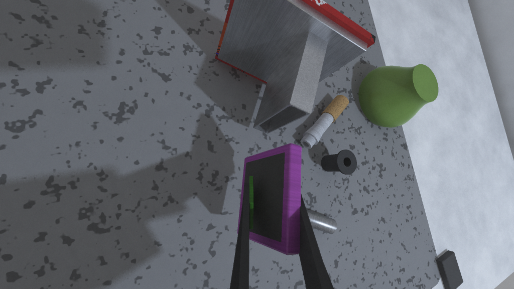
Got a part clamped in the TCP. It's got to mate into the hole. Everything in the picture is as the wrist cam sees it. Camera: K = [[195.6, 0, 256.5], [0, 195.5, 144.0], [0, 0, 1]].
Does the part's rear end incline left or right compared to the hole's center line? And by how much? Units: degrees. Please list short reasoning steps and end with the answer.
Leading end at (268, 152)
50 mm back along its center line: (263, 229)
If it were straight, that would be at (248, 226)
The difference has a component of 16.0 px right
At about 1.6 px/mm, that's 16.0 / 1.6 = 10.0 mm
Its rear end leans asin(10.0 / 50) = 12° that way, so its leading end points left
Final answer: Right, 12°
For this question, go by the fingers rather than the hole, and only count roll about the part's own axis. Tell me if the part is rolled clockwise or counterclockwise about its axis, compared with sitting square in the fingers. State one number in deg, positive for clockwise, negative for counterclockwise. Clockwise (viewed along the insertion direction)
29
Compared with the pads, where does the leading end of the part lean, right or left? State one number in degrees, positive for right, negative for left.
5
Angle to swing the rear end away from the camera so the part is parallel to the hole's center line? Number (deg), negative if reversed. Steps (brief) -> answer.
If it were straight, the part would be seen about 77° from end-on
It's seen about 76° from end-on
Its rear end leans 77 - 76 = 1° towards the camera, so its leading end points away from the camera
Final answer: 1
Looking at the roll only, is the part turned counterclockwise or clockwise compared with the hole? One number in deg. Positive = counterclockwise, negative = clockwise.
-10
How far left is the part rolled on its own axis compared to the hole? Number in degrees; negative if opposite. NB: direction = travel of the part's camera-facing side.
-10
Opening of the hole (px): (276, 122)
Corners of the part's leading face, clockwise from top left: (246, 157), (290, 143), (299, 145), (253, 158)
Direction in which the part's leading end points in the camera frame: [0.08, -0.96, 0.28]
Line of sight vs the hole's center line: 68°
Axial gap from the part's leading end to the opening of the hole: 21.9 mm
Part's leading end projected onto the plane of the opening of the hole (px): (276, 123)
